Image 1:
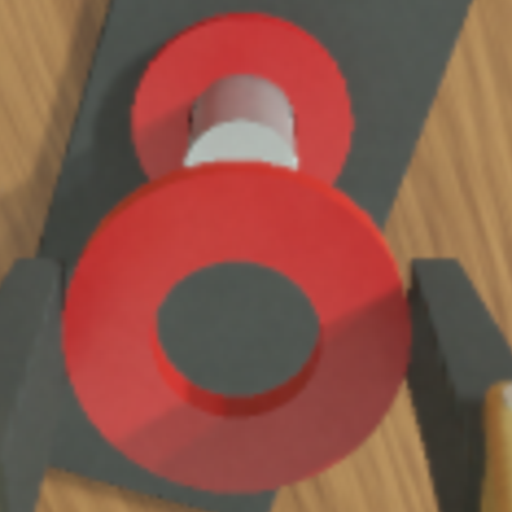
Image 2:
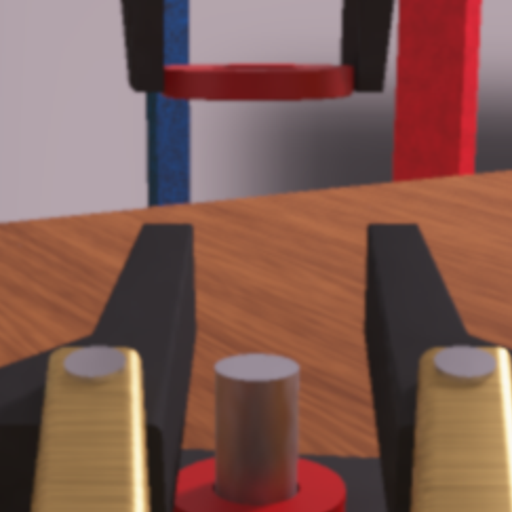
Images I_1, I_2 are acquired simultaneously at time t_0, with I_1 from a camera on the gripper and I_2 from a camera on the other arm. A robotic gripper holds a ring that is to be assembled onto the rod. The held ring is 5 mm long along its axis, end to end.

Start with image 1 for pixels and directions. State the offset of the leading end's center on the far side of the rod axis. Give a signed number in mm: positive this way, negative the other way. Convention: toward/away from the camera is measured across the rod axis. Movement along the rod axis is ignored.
-1

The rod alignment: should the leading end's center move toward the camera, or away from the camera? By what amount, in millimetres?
1 mm away

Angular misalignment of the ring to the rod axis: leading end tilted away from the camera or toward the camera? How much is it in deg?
3 deg away

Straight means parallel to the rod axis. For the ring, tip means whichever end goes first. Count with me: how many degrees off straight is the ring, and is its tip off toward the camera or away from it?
3 degrees, away from the camera.
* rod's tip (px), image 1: (241, 175)
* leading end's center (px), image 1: (237, 321)
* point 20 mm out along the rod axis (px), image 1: (239, 227)
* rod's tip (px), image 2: (257, 366)
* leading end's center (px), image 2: (256, 95)
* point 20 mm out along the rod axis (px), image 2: (257, 263)
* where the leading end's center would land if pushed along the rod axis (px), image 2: (255, 364)
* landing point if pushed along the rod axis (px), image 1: (240, 165)

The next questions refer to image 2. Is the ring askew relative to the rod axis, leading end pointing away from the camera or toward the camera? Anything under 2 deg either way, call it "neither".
toward

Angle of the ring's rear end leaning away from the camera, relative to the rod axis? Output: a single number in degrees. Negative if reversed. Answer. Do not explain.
3
